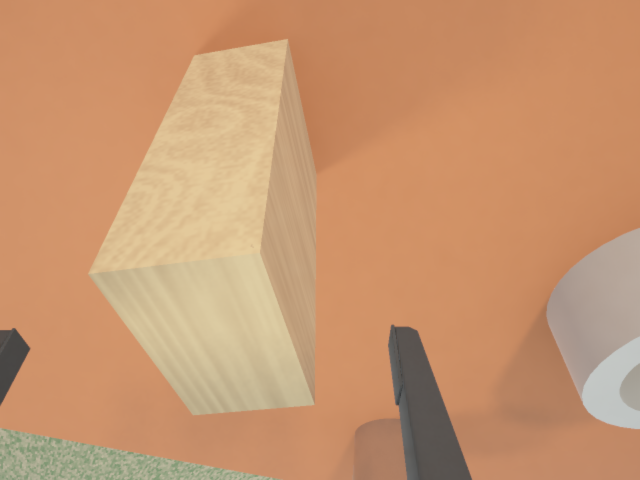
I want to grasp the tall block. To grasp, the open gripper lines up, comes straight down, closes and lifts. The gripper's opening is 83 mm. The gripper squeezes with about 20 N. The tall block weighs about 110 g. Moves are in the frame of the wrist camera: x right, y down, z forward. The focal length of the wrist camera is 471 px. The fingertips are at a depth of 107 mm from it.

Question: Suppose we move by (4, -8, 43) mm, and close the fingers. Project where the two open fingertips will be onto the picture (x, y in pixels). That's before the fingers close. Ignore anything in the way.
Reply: (121, 286) and (382, 283)

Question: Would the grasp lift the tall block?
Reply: Yes.

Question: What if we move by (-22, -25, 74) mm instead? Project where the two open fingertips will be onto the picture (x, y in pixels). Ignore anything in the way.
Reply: (87, 233) and (303, 231)
